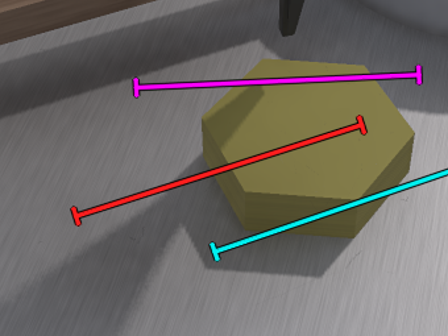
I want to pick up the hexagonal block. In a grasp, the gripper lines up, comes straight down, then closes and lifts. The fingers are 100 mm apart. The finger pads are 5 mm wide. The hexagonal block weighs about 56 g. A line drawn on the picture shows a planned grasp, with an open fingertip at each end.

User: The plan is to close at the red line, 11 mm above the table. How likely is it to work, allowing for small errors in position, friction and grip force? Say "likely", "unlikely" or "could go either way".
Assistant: unlikely
